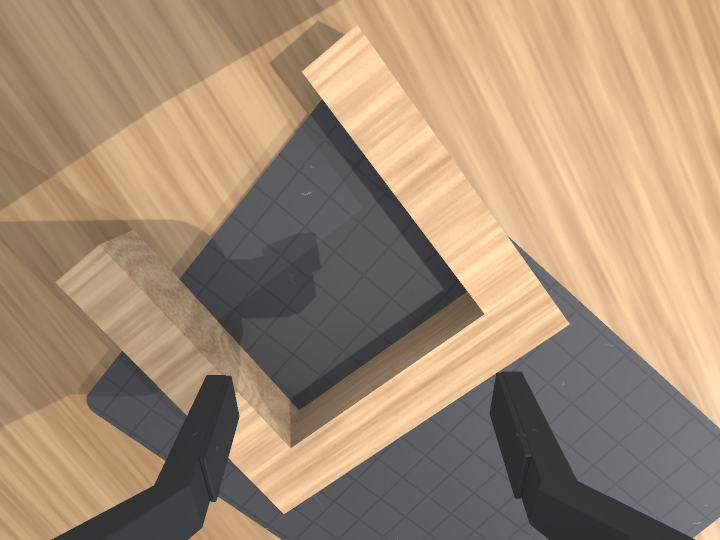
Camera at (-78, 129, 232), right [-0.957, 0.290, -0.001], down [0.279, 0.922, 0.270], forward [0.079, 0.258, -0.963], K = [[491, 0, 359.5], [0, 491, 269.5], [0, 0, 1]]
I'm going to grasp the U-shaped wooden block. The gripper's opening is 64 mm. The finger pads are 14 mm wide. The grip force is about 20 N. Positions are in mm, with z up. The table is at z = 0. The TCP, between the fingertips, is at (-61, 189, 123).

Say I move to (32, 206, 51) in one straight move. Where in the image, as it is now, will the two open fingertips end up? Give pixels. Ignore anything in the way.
(82, 399) and (237, 397)

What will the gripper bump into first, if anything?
Nothing

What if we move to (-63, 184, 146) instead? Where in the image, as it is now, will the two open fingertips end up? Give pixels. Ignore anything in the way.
(208, 429) and (527, 426)

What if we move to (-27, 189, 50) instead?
(200, 324) and (361, 322)

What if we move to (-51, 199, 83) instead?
(247, 368) and (439, 366)

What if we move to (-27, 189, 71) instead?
(181, 346) and (361, 344)
